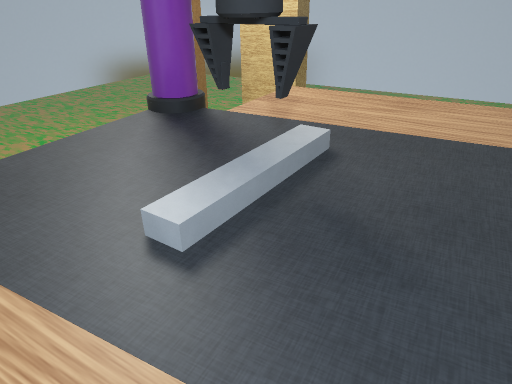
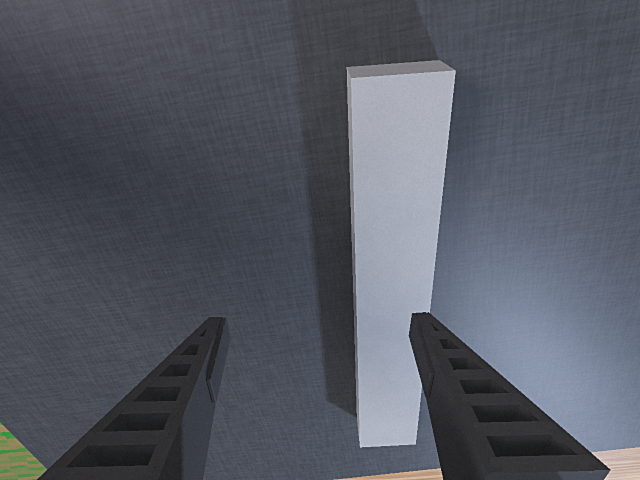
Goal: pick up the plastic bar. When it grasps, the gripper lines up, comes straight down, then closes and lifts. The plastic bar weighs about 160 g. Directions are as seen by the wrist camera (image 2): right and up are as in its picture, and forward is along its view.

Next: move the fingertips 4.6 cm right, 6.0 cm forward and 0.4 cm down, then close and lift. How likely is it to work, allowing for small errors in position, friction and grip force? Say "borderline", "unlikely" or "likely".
borderline

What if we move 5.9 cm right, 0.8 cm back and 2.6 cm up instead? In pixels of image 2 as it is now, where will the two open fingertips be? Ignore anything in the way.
(405, 253) and (597, 248)

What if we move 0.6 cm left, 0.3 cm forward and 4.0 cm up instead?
(212, 213) and (390, 210)
